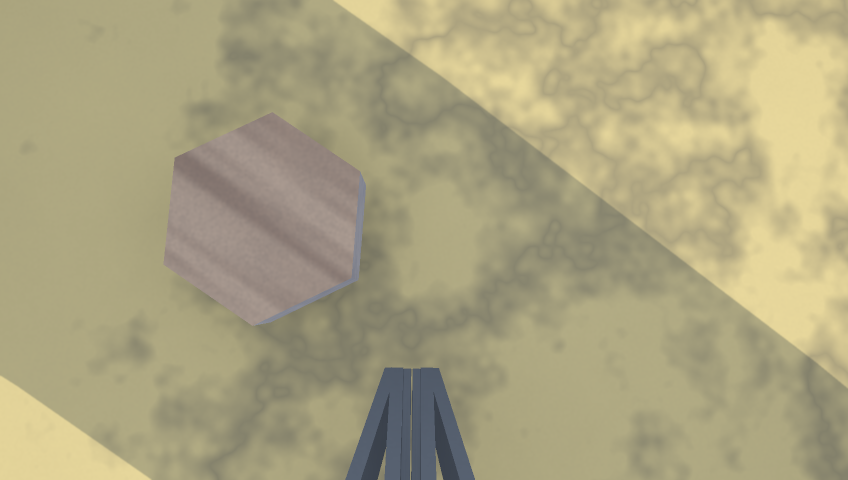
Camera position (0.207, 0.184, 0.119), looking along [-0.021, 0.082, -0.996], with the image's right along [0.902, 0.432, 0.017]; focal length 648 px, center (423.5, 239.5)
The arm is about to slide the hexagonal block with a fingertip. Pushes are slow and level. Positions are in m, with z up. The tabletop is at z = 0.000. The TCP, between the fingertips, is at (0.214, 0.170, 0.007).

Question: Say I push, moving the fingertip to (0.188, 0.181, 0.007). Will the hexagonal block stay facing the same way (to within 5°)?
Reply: Yes.

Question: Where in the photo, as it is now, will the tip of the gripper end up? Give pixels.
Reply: (306, 263)
